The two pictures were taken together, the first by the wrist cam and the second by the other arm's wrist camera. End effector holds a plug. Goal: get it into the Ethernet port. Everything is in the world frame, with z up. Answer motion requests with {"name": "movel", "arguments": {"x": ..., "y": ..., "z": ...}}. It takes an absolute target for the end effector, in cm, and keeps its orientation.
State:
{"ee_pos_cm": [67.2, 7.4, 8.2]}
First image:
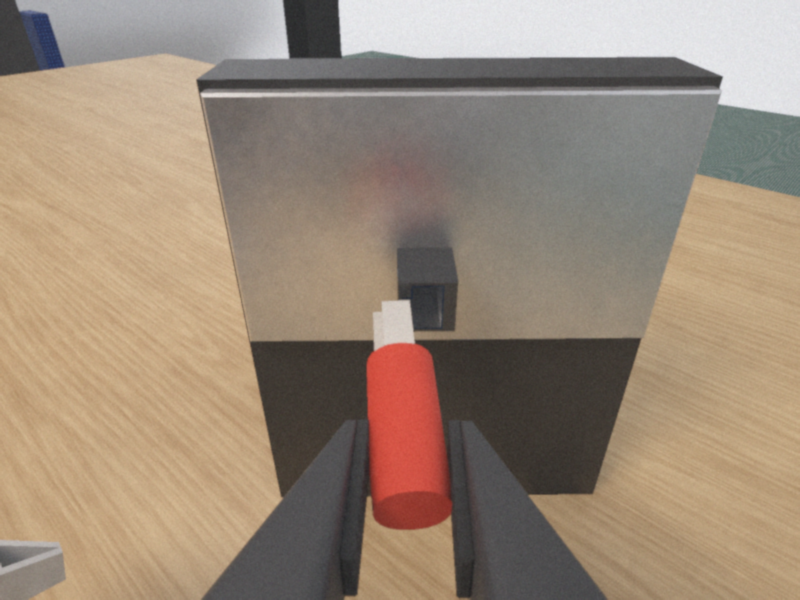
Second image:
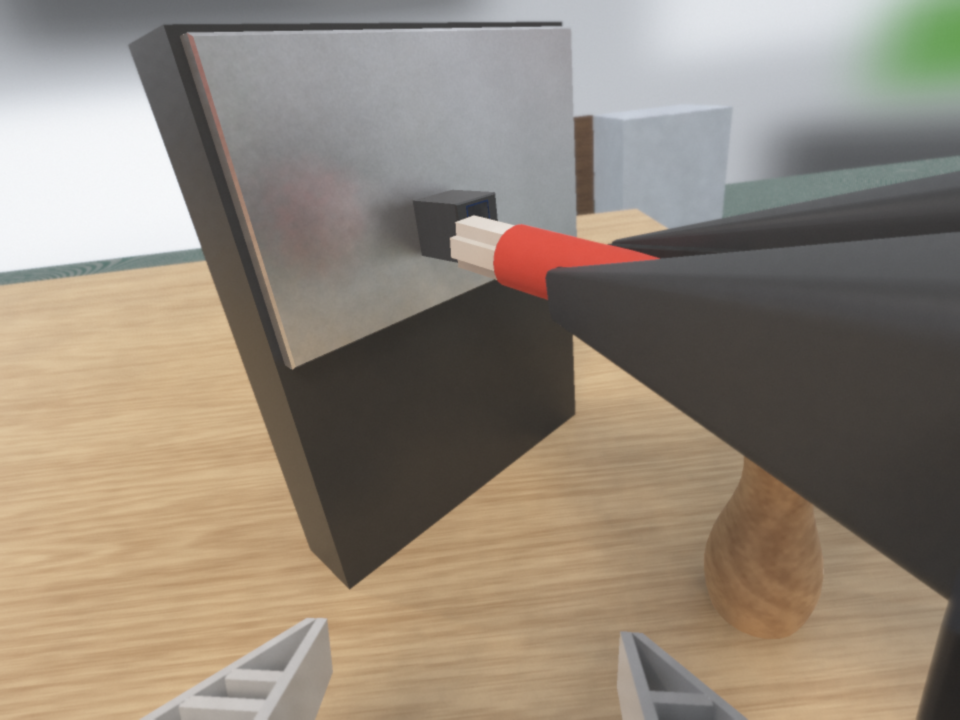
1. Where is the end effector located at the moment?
[67.2, 7.4, 8.2]
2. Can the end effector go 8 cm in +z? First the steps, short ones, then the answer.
Now at [67.2, 7.4, 8.2]
Move by [0.0, 0.0, 8.0]
x: 67.2 + 0.0 = 67.2
y: 7.4 + 0.0 = 7.4
z: 8.2 + 8.0 = 16.2
Answer: {"name": "movel", "arguments": {"x": 67.2, "y": 7.4, "z": 16.2}}
